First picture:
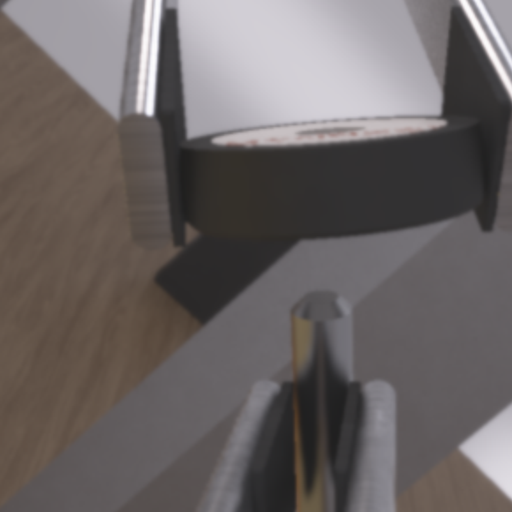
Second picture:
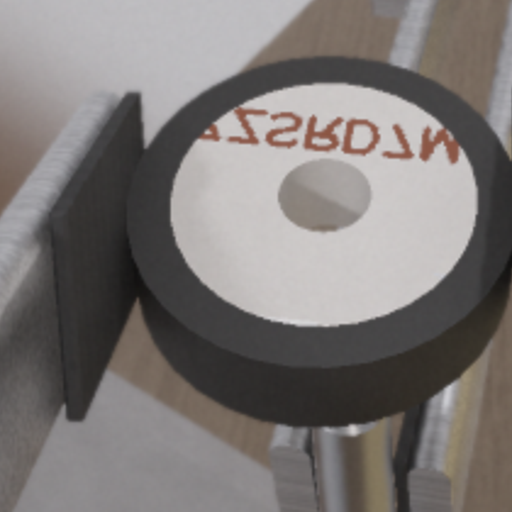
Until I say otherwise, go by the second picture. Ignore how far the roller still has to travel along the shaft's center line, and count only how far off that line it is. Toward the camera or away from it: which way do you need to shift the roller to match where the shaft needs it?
Toward

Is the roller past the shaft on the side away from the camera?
Yes

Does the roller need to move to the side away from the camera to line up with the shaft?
No

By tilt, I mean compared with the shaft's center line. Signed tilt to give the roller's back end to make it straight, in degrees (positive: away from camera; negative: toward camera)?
+8.8°

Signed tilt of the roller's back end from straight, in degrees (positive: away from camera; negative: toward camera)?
-8.8°

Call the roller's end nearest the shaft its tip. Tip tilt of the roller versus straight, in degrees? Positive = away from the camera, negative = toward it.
+8.8°

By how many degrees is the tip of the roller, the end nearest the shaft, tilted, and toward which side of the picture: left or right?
2.1° to the left

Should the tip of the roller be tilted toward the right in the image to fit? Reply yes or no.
yes

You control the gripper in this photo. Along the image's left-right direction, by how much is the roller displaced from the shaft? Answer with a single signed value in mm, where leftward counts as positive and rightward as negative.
+1.4 mm
